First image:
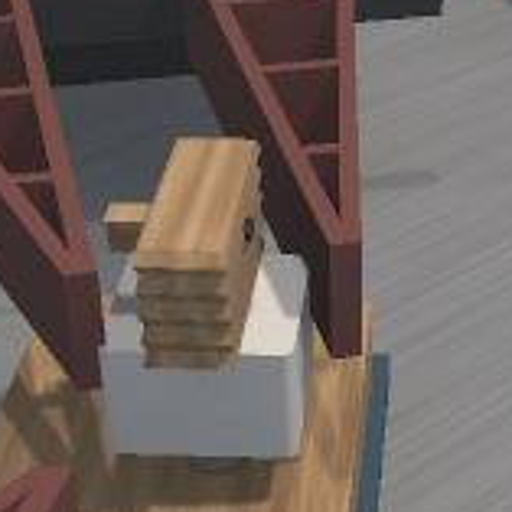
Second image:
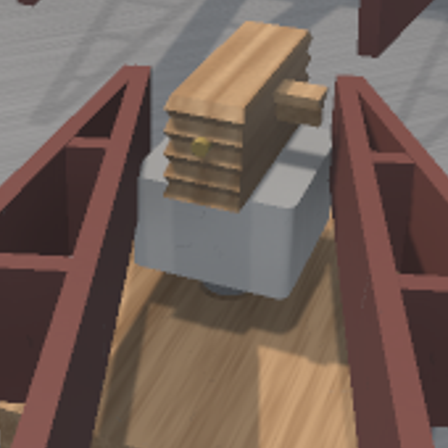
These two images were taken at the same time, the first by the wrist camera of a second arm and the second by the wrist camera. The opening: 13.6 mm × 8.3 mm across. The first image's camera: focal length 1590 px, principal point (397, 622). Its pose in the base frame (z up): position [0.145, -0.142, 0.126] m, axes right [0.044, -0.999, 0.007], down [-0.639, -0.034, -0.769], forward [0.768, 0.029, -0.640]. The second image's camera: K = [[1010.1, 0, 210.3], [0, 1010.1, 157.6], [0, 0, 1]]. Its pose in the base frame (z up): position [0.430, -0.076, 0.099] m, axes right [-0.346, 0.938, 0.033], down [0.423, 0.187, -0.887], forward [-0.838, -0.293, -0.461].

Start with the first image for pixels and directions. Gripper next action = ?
It's lined up and straight, so slide it straight in.

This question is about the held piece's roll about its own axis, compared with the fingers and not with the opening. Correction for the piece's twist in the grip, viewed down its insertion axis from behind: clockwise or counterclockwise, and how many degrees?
Counterclockwise 17.5°

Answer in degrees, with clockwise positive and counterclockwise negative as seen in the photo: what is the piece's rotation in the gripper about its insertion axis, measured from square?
+17.5°
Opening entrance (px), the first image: (219, 443)
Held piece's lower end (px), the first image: (219, 441)
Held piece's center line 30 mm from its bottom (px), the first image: (201, 218)
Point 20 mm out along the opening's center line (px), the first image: (208, 300)
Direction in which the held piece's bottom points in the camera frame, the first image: [0.00, 0.77, 0.64]
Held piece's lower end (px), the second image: (233, 271)
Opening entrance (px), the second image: (233, 274)
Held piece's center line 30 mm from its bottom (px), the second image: (244, 83)
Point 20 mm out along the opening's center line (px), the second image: (239, 152)
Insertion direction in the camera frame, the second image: [-0.03, 0.89, 0.46]
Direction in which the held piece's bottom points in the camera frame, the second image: [-0.04, 0.89, 0.46]
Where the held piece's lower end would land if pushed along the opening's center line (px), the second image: (233, 274)
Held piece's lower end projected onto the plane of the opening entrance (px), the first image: (219, 444)
